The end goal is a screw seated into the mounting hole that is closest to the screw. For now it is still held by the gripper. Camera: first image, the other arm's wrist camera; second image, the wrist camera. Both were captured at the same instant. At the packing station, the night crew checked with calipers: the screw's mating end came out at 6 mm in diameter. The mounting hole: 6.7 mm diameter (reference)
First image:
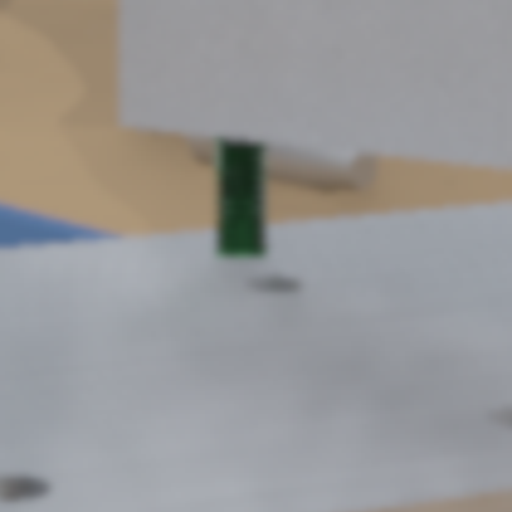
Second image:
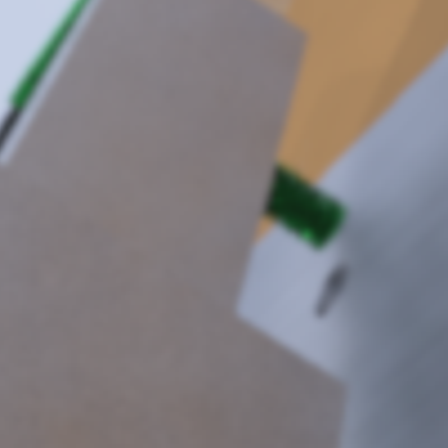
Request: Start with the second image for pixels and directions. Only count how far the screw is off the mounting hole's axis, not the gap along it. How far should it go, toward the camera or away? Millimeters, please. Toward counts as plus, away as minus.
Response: +4.6 mm
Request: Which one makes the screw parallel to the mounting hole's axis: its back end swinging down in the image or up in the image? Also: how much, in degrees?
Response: down, 6°
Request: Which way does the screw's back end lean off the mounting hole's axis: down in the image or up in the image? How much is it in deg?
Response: up, 6°
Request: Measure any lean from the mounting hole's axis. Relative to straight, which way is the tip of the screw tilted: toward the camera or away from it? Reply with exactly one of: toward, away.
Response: toward
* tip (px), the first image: (241, 254)
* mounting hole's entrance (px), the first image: (274, 284)
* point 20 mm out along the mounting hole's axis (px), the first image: (280, 92)
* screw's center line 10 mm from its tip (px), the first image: (241, 159)
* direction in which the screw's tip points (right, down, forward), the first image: [-0.02, 0.99, 0.16]
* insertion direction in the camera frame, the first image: [-0.06, 0.97, 0.25]
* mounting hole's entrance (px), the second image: (332, 287)
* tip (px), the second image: (332, 229)
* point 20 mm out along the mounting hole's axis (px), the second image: (161, 199)
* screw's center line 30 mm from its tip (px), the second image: (93, 71)
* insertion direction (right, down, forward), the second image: [0.84, 0.49, 0.23]
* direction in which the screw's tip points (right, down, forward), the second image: [0.81, 0.57, 0.17]
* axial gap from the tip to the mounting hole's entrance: 1.5 mm
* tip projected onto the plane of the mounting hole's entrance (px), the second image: (344, 235)
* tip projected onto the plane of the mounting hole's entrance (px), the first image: (240, 268)
